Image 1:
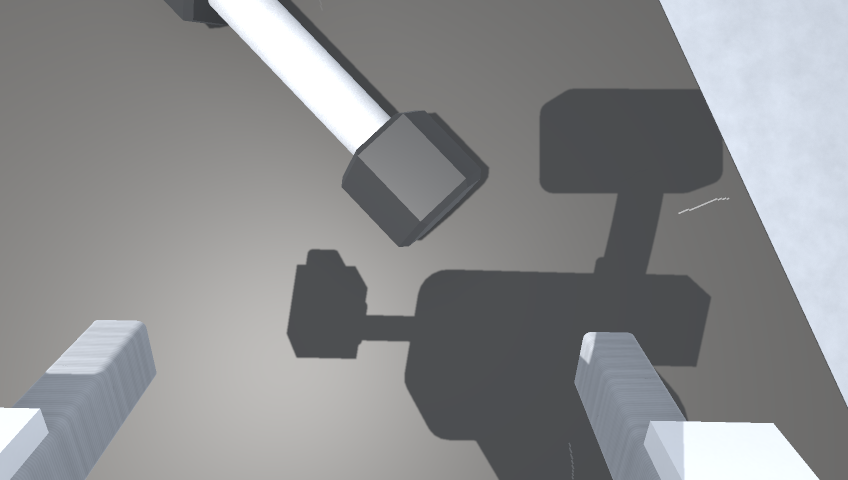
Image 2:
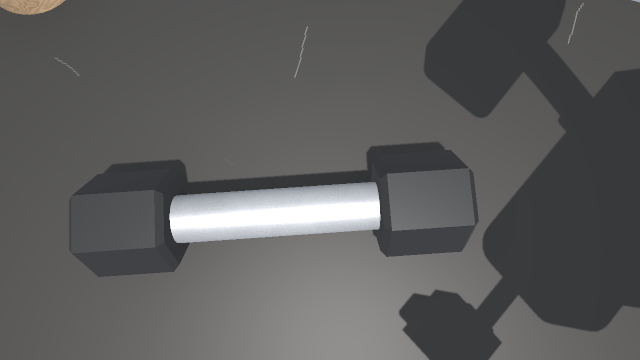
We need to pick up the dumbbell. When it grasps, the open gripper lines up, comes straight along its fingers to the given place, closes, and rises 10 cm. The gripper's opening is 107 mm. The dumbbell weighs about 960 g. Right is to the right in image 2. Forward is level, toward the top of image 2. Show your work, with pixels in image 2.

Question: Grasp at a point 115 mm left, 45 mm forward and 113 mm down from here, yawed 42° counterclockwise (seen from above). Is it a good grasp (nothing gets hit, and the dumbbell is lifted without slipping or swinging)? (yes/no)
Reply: Open fingertips: (278, 115) and (279, 316)
Their height above the table: 10 mm
Way in: clear.
The fingers overlap it by 33 mm from their tips.
Width at the pads: 24 mm
Once gripped, the pads press on it head-on.
Weight: about 960 g
Center of mass: (277, 212)
The pads can hold that.
Answer: yes
